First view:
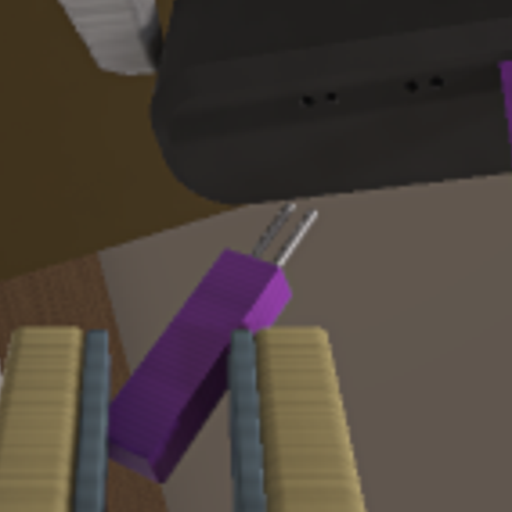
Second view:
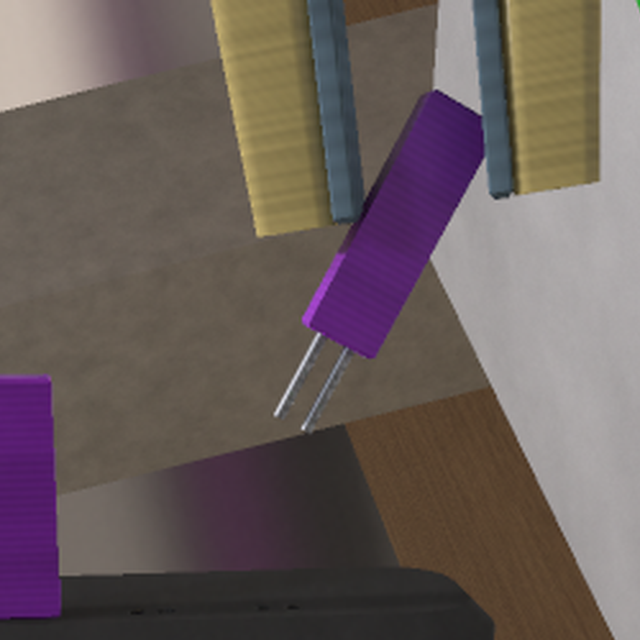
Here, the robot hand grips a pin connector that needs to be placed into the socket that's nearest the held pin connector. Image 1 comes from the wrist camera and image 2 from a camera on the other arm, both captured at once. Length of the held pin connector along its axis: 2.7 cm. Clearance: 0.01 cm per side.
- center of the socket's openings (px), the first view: (319, 99)
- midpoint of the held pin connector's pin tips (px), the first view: (301, 209)
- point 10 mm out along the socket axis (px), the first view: (315, 168)
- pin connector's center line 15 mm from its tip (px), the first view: (212, 335)
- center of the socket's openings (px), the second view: (277, 607)
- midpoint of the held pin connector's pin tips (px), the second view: (291, 424)
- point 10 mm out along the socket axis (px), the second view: (278, 492)
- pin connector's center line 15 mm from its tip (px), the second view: (382, 256)
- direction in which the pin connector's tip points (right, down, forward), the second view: [-0.46, 0.86, 0.21]
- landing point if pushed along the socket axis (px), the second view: (290, 609)
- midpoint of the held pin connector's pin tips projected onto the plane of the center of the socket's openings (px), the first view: (308, 96)

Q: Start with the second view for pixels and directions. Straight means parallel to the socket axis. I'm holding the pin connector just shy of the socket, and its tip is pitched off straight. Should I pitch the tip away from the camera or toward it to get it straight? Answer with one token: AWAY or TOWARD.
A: AWAY

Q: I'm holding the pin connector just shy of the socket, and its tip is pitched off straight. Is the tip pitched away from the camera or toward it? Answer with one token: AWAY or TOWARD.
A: TOWARD

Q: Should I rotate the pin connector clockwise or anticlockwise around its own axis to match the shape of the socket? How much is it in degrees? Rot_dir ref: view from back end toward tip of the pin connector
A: Can't tell exactly from this view: probably between 21° clockwise and 7° anticlockwise. I'd look again from closer, or from another side.

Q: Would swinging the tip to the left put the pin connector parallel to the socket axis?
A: no

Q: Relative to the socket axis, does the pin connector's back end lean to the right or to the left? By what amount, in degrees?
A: 28° right

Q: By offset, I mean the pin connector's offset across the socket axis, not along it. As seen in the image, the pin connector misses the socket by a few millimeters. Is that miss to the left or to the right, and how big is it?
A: To the right, 1 mm

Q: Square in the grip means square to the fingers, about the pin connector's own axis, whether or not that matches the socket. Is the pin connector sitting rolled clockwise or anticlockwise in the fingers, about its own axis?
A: anticlockwise

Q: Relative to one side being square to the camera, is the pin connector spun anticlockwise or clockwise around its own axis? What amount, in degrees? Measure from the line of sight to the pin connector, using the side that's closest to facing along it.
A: Can't tell exactly from this view: probably between 3° anticlockwise and 31° anticlockwise. I'd look again from closer, or from another side.

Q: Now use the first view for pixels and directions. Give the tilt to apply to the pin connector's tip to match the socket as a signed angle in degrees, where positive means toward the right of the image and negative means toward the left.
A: -27°
